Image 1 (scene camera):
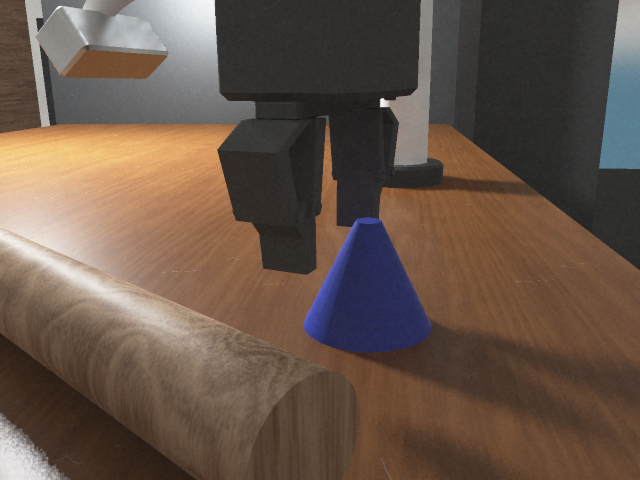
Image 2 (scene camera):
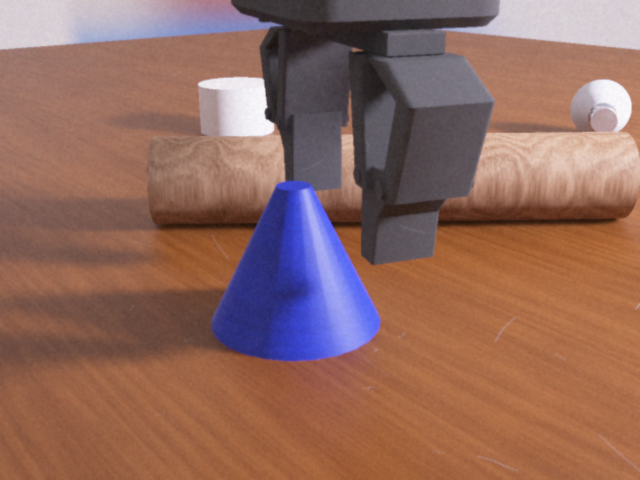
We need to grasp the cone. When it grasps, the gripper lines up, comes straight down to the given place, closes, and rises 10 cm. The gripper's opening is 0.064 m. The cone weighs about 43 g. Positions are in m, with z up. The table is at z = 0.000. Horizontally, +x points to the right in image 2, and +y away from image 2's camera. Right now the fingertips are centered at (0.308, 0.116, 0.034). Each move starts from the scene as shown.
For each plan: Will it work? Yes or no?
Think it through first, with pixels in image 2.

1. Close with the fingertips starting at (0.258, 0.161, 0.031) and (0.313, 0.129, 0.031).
Open fingertips: (214, 188) and (362, 214)
Their height above the table: 0.031 m
Way in: clear.
Between the pads: nothing. They close 0.005 m to the side of it.
Answer: No

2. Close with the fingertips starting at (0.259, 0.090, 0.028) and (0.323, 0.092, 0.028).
Open fingertips: (187, 265) and (401, 262)
Their height above the table: 0.028 m
Way in: clear.
The fingers overlap it by 0.010 m from their tips.
They meet a corner or a slope.
That's too steep for friction to hold.
Answer: No
